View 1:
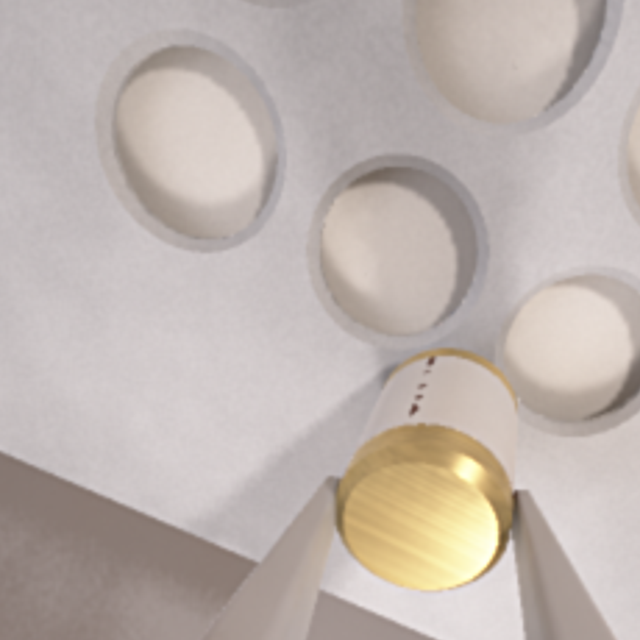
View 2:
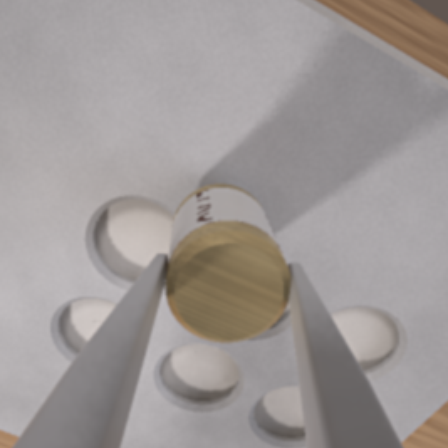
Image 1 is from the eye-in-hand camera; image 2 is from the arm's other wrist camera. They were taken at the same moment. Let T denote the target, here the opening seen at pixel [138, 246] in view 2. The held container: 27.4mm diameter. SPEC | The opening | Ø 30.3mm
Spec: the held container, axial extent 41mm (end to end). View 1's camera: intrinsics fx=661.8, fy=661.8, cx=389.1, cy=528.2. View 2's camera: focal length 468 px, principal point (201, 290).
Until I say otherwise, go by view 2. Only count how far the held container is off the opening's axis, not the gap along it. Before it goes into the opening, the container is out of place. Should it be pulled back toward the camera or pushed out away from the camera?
Pushed out
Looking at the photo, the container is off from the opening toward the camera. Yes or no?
Yes
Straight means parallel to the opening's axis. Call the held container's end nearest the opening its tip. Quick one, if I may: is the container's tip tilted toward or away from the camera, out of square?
Away
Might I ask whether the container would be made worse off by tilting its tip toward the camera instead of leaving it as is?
No
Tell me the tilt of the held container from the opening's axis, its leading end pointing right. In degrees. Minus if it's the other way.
-4
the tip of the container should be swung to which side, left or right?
right
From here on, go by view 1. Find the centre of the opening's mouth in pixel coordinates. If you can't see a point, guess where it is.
(582, 357)
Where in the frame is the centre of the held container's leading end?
(448, 410)
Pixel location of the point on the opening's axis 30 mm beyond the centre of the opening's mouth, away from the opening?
(613, 414)
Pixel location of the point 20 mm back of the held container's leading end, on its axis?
(436, 460)
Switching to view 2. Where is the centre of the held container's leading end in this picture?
(219, 228)
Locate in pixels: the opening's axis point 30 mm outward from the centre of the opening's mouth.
(115, 297)
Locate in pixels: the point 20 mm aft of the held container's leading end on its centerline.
(223, 255)
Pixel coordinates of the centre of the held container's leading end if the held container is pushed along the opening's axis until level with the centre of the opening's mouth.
(220, 220)
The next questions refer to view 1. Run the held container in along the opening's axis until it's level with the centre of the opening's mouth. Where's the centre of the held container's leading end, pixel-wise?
(448, 400)
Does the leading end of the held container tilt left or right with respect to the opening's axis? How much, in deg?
7° right
